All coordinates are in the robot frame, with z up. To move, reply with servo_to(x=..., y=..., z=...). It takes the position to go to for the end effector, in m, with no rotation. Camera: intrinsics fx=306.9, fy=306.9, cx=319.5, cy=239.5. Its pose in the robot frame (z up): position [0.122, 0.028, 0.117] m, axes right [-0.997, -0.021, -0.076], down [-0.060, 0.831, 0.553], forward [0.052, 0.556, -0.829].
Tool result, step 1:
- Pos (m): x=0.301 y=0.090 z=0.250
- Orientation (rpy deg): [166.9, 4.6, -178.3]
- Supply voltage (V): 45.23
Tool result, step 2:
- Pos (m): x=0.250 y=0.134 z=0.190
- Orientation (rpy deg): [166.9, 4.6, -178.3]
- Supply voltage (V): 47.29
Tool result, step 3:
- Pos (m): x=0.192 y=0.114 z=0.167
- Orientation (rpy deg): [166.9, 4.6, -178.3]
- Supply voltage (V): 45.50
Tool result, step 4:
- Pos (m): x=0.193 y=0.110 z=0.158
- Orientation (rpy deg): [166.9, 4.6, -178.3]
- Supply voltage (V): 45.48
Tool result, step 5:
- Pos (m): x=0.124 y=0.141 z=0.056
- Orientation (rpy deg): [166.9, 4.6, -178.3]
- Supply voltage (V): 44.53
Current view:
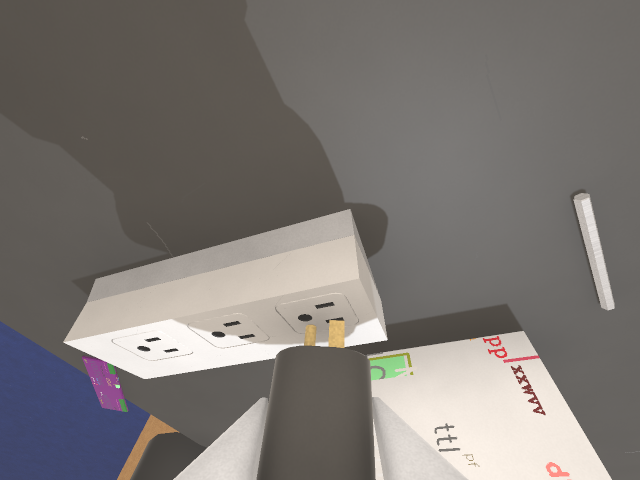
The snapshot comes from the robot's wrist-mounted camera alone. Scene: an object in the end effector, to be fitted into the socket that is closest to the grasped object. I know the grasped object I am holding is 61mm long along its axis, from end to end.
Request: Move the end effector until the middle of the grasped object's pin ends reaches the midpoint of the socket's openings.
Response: servo_to(x=0.127, y=0.132, z=0.058)

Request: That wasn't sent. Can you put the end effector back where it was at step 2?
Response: servo_to(x=0.250, y=0.134, z=0.190)
